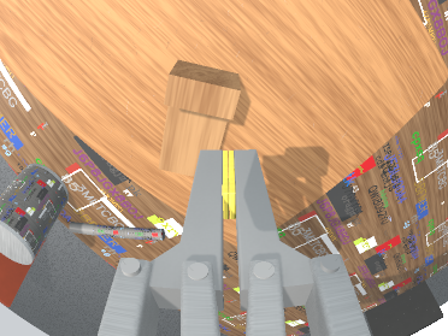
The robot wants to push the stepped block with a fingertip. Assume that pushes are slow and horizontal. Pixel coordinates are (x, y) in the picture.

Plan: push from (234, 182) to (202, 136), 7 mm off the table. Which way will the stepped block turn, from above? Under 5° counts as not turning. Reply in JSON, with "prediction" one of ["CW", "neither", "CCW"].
{"prediction": "CW"}
